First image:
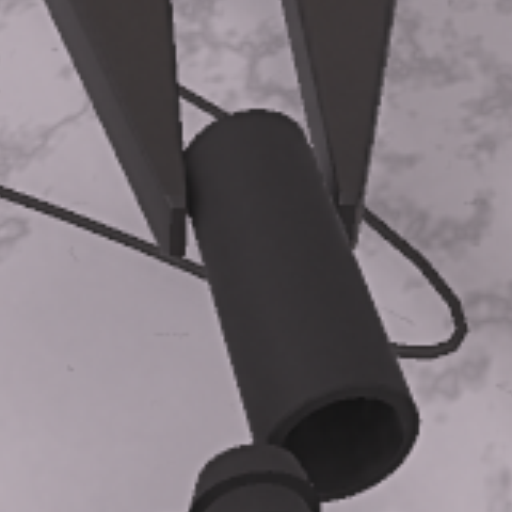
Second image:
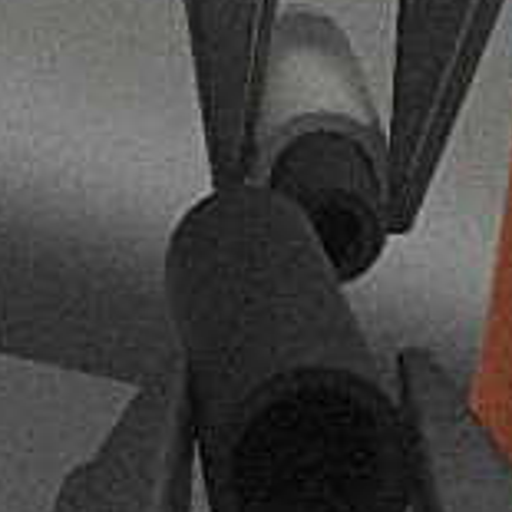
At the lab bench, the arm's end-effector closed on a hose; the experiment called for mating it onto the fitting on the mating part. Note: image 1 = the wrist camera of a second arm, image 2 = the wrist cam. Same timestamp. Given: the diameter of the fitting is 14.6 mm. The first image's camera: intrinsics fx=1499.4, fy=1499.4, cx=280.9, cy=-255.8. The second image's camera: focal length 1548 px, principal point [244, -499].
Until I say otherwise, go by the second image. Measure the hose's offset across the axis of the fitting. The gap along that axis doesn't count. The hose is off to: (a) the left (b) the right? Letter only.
a

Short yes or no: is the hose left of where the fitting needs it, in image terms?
Yes

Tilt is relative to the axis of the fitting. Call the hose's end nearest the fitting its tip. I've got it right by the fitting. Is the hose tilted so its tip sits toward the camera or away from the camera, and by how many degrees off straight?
Tip toward the camera, 2.2°

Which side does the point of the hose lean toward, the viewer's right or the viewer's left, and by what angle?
The viewer's left, 6.1°
